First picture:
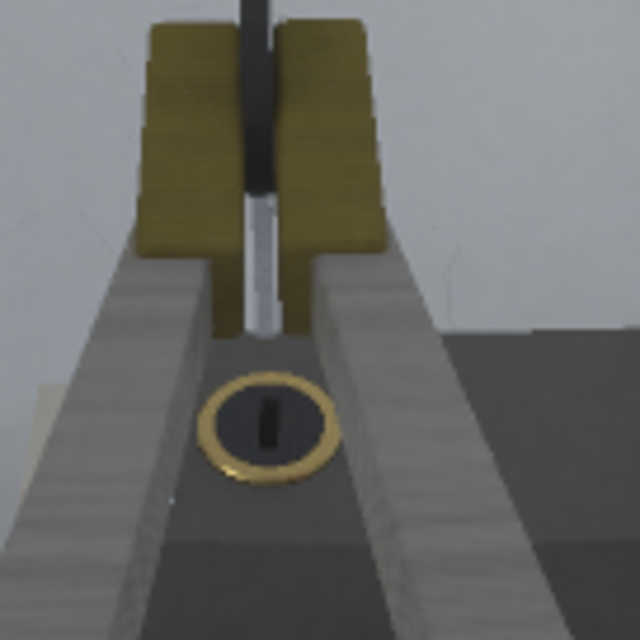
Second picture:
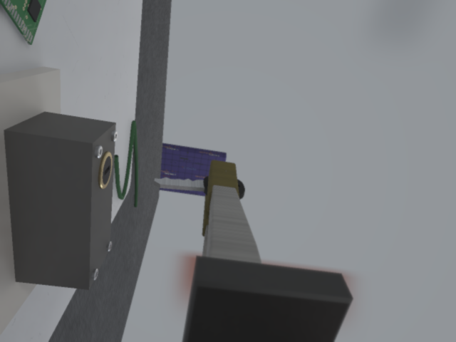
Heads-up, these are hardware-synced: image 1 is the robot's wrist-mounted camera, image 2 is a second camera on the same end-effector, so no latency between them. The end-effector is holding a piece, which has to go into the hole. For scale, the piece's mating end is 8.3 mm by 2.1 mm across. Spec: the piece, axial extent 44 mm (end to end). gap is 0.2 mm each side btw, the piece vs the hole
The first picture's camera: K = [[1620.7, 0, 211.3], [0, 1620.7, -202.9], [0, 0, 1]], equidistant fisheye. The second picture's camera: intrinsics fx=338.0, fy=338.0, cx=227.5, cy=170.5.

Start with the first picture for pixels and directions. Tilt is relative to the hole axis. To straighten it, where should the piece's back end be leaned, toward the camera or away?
It should be leaned toward the camera.
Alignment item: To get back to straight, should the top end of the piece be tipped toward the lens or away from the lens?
The top end should be tipped 6° toward the lens.
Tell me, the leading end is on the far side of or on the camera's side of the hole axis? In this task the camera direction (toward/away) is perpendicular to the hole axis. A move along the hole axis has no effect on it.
Camera's side
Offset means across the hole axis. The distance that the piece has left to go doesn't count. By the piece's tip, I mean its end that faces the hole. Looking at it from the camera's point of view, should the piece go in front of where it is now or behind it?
behind
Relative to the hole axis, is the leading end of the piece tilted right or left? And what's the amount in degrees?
1 deg right
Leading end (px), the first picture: (266, 330)
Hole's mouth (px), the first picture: (269, 424)
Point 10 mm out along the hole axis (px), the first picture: (268, 374)
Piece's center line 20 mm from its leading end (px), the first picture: (261, 195)
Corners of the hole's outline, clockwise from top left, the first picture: (260, 398), (280, 398), (278, 450), (258, 450)
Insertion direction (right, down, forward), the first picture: [0.03, 0.87, 0.49]
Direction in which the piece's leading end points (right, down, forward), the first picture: [0.04, 0.92, 0.40]
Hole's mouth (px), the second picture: (106, 170)
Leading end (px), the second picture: (154, 181)
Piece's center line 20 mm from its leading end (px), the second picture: (195, 185)
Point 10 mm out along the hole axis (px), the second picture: (127, 173)
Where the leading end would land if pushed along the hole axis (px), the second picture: (103, 174)
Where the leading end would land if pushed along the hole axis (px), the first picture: (267, 455)
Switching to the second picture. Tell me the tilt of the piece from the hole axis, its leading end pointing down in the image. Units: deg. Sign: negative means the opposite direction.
+3
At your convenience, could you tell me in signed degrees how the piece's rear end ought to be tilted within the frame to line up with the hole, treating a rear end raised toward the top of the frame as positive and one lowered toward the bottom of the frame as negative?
-3°
